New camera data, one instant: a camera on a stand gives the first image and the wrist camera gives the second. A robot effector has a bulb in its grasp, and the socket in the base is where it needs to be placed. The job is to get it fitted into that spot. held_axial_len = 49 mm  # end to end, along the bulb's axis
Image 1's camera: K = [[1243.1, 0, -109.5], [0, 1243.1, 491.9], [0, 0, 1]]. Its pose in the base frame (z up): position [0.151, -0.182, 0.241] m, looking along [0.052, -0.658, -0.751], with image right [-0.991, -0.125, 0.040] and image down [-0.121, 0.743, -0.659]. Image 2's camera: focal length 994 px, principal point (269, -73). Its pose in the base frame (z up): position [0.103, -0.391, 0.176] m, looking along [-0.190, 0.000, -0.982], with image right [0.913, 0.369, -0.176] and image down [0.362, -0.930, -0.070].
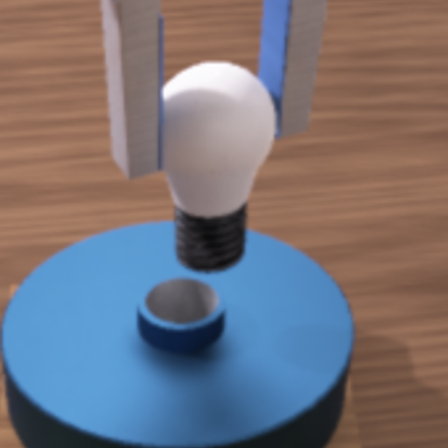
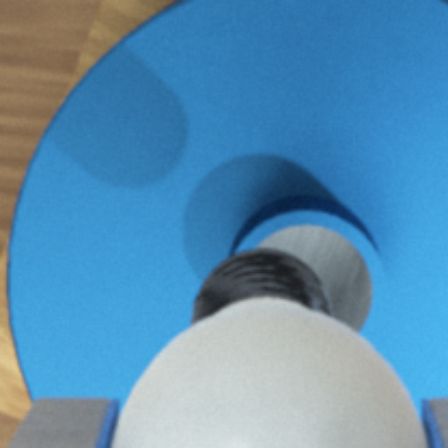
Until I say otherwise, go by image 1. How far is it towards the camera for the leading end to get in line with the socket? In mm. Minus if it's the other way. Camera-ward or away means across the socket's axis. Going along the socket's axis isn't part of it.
-0.1
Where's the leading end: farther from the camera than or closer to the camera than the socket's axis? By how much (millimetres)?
Closer, 0.1 mm
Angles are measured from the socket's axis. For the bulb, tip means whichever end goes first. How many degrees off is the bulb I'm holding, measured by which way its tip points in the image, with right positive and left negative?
2°
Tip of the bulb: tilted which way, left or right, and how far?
2° to the right
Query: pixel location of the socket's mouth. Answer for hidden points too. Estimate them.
(181, 300)
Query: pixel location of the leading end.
(210, 253)
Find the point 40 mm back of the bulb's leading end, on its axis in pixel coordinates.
(211, 107)
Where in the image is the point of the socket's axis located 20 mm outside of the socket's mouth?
(183, 236)
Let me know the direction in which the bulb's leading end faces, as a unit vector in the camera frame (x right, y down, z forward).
[0.18, 0.67, 0.72]
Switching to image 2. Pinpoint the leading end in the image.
(262, 313)
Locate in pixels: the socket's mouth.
(305, 292)
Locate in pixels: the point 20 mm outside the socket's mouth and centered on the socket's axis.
(312, 355)
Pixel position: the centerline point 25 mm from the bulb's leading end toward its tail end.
(266, 417)
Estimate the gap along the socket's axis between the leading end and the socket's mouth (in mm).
14.8 mm
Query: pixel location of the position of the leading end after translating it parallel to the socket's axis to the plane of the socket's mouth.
(262, 271)
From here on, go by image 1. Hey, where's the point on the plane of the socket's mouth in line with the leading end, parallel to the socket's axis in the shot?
(207, 300)
